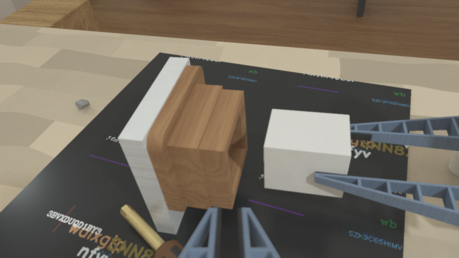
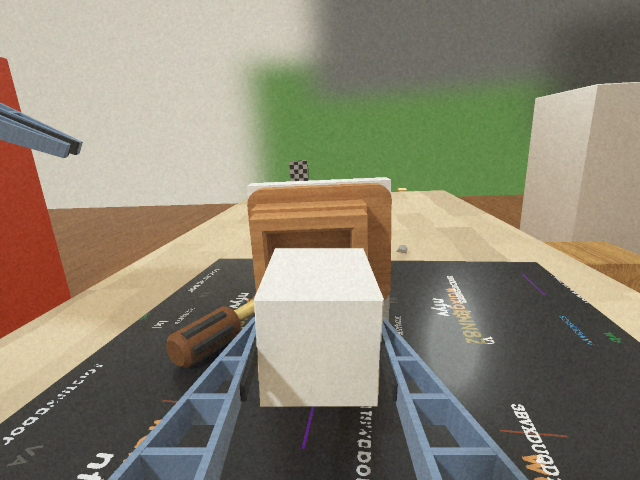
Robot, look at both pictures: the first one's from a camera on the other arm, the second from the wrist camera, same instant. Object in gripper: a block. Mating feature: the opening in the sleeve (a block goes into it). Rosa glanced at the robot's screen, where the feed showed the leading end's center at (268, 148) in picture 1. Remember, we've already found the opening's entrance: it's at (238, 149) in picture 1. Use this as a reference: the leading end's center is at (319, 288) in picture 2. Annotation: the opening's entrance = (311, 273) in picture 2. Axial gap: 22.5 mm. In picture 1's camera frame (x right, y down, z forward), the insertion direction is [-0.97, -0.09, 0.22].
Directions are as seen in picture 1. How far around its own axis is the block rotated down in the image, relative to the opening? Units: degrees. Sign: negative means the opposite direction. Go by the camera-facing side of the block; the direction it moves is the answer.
-2.5

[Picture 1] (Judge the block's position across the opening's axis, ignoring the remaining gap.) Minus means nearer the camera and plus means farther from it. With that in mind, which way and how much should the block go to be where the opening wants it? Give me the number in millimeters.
-3 mm

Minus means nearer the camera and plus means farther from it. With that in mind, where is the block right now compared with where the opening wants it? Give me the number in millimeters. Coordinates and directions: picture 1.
+3 mm

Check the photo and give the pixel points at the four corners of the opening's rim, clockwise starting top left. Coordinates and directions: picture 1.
(242, 106), (245, 149), (233, 193), (228, 151)

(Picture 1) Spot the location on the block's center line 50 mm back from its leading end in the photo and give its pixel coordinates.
(336, 155)

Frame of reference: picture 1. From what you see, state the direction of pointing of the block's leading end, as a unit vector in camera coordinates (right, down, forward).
[-0.97, -0.09, 0.22]

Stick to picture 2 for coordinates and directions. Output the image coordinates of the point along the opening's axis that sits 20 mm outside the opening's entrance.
(310, 287)

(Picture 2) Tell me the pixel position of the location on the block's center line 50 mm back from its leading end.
(318, 344)

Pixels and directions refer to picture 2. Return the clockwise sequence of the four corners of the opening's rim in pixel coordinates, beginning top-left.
(265, 234), (351, 230), (353, 309), (272, 312)

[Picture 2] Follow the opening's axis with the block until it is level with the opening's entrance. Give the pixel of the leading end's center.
(319, 272)

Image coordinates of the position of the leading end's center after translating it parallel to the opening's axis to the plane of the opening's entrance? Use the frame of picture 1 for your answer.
(239, 145)

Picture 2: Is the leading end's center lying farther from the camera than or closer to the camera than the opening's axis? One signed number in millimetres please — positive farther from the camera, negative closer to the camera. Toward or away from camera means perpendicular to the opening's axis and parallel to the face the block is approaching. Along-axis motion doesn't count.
-1
